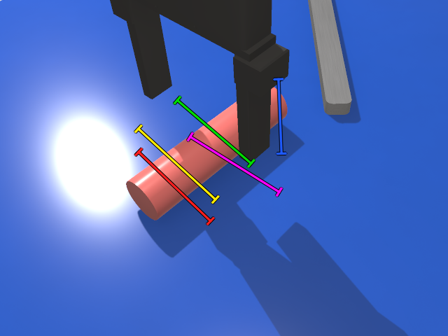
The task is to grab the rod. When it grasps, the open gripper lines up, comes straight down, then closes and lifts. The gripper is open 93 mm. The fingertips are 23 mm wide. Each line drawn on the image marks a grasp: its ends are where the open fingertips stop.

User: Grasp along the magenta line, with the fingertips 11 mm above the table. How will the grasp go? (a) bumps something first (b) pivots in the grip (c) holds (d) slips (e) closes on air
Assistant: c
